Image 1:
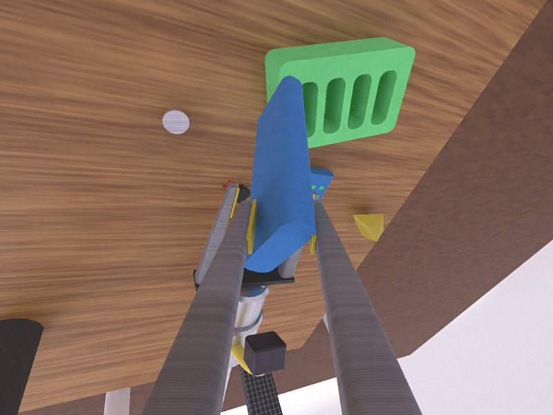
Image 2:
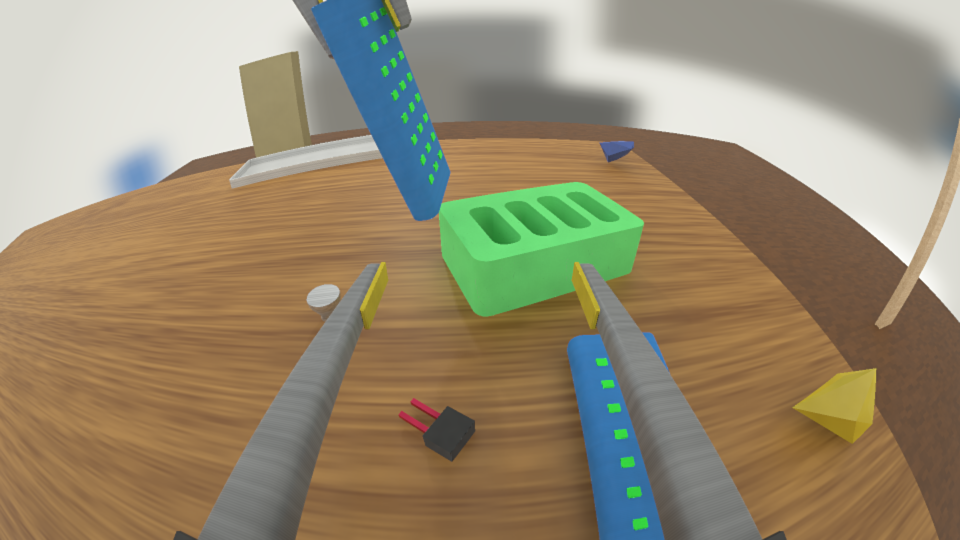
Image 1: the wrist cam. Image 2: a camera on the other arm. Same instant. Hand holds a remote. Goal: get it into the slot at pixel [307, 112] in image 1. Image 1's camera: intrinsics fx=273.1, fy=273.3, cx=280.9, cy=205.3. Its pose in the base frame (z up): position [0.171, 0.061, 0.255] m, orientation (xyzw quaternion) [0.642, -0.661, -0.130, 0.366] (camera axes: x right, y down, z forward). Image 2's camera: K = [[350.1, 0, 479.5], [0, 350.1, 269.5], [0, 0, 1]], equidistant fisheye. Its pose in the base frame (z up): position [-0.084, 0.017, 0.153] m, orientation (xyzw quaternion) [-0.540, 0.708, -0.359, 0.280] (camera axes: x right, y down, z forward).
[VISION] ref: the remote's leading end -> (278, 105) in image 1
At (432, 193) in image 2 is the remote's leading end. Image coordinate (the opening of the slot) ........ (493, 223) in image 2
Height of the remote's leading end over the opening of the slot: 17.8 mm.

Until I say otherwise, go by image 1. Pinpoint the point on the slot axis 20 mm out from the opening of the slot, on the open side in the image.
(317, 122)
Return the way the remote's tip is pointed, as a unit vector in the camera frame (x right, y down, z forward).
[0.00, -0.77, 0.64]
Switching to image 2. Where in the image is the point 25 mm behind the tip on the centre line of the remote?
(417, 157)
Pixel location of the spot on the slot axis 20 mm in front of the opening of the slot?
(493, 191)
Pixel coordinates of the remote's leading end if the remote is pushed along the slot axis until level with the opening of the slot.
(435, 220)
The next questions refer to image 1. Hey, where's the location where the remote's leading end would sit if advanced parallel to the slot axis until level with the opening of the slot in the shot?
(271, 96)
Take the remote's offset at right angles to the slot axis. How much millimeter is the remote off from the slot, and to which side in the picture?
30 mm to the left
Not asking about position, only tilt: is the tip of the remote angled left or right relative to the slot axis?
Right
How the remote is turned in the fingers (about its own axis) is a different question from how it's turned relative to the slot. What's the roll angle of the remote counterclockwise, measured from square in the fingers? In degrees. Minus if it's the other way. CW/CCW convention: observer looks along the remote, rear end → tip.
-30
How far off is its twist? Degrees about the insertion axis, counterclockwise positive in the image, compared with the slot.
-30
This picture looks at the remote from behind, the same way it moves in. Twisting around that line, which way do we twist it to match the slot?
Counterclockwise.
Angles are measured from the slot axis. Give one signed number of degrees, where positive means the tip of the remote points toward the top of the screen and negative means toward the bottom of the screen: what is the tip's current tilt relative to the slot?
8
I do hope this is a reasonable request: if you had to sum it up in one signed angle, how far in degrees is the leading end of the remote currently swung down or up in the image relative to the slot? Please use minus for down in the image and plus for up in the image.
+8°
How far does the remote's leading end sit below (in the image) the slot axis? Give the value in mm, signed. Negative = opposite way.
-16
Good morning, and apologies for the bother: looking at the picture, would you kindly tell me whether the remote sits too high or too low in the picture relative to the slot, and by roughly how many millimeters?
Too high, by 16 mm
